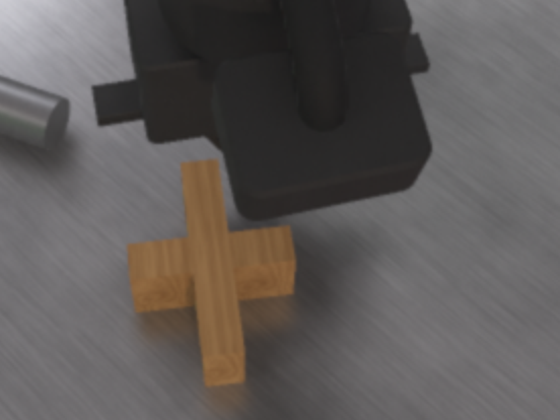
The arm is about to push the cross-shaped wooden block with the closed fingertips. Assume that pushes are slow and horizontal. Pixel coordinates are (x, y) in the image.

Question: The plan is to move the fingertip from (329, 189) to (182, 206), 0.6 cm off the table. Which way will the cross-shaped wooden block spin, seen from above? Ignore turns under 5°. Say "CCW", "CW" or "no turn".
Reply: CCW

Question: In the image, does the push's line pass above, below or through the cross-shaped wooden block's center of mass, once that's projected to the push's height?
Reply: Above it

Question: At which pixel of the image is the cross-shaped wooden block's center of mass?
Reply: (211, 269)
